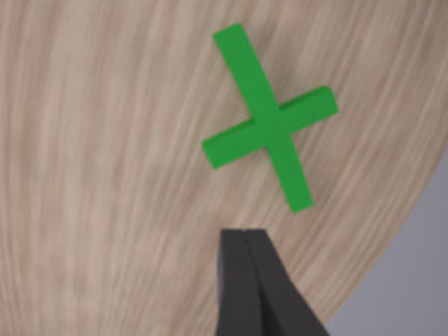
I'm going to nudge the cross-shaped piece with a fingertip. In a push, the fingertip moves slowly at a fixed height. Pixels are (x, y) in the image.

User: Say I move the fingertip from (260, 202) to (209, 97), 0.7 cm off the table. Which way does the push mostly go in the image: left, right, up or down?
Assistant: up

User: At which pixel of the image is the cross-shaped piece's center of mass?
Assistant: (271, 125)

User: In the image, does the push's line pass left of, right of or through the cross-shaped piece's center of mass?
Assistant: Left of it

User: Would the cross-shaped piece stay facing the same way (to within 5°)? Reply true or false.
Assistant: false
